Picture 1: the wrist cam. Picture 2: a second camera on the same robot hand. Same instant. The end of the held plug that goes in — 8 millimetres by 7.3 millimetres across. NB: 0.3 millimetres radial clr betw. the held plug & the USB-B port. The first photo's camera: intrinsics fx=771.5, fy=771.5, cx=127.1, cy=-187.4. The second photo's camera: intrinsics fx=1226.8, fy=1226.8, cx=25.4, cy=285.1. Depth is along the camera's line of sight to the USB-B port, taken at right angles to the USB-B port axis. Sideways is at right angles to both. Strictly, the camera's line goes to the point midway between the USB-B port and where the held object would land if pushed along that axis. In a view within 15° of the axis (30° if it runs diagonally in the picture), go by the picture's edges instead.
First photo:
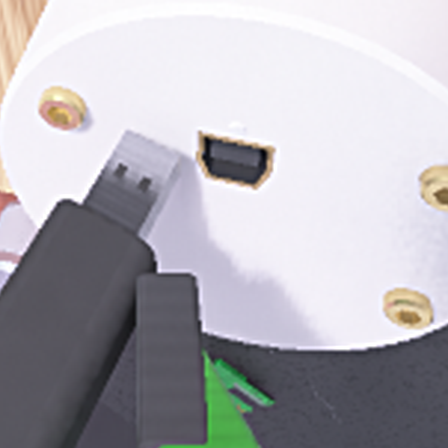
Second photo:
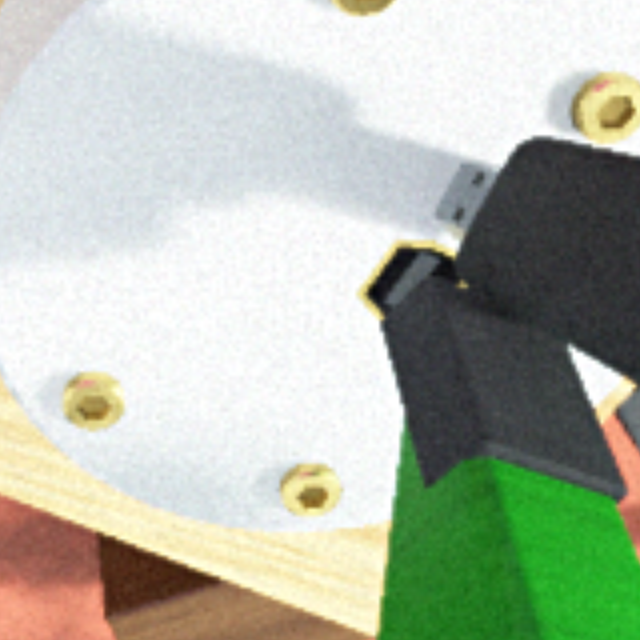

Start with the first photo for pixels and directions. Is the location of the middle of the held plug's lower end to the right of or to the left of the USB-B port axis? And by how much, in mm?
left, 10.4 mm

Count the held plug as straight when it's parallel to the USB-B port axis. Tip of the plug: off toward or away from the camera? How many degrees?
Toward, 9°

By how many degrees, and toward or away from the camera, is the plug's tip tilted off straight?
9 degrees, toward the camera.

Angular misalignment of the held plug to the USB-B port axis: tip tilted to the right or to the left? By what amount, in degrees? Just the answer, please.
right, 16°

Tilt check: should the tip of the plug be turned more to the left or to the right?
left

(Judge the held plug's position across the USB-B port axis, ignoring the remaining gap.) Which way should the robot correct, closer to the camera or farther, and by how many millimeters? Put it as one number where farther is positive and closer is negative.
-1.1 mm

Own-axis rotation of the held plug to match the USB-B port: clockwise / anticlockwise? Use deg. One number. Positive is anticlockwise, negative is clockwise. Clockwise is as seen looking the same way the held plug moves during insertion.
-1
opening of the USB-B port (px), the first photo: [234, 161]
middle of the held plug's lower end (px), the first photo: [154, 155]
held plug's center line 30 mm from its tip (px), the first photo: [23, 389]
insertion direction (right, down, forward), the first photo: [0.24, -0.48, 0.84]
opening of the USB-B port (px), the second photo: [413, 285]
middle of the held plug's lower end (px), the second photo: [480, 204]
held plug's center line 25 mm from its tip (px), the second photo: [607, 254]
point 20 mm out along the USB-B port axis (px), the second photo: [480, 403]
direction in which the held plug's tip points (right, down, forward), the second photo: [-0.02, -0.21, 0.98]
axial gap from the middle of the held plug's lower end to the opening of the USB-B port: 1.3 mm
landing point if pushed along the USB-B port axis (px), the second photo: [475, 198]
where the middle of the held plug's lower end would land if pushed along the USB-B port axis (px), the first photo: [156, 147]

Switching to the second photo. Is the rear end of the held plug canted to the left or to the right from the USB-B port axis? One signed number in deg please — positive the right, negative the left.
11

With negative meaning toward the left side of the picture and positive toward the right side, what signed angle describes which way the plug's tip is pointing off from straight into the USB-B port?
-11°
